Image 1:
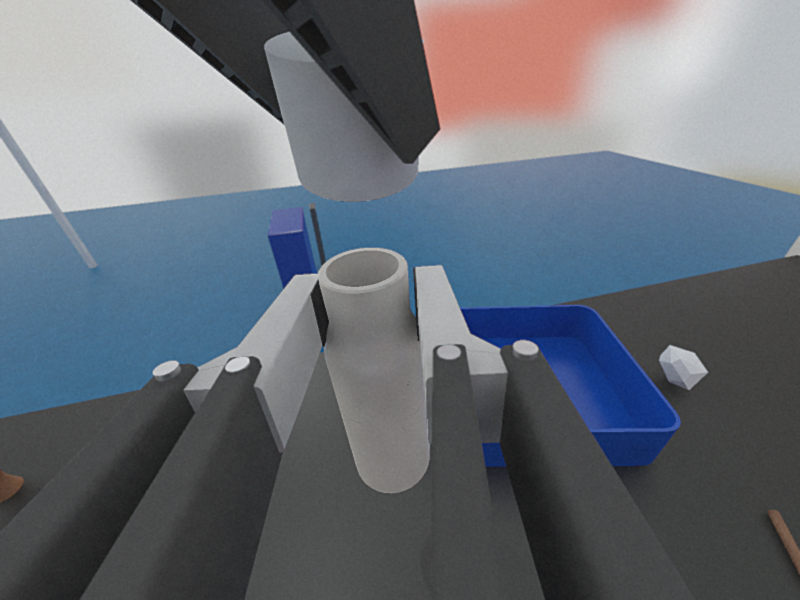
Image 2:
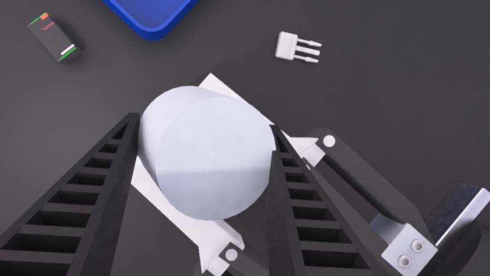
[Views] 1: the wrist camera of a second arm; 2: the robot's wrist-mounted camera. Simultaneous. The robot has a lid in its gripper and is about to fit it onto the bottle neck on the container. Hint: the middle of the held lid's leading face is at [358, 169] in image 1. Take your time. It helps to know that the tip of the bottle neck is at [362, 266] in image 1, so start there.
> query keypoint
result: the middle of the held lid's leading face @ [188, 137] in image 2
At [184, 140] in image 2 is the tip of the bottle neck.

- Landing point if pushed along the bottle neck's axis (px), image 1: [372, 262]
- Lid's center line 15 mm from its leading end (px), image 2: [204, 149]
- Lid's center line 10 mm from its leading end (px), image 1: [354, 129]
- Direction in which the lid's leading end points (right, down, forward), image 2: [-0.40, -0.20, 0.90]
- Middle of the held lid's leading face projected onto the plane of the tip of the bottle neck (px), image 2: [185, 130]
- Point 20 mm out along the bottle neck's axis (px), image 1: [352, 203]
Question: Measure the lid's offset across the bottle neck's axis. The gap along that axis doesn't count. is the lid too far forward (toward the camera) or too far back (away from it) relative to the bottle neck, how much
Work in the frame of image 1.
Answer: too far back, 1.8 mm
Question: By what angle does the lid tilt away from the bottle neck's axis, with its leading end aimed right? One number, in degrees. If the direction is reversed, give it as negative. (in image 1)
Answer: -2
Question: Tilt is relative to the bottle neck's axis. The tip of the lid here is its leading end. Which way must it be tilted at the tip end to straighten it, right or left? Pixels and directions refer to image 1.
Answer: right
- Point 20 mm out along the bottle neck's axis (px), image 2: [186, 146]
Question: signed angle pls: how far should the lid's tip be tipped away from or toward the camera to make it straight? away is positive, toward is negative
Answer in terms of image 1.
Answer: -15°
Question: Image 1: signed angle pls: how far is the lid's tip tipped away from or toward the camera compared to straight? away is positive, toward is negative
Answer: +15°
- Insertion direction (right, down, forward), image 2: [-0.17, -0.09, 0.98]
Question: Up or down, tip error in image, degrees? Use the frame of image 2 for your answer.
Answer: Up 7°
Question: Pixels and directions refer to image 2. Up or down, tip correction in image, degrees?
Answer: Down 7°
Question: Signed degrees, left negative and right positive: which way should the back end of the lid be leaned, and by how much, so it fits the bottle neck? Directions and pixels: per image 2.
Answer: -13°
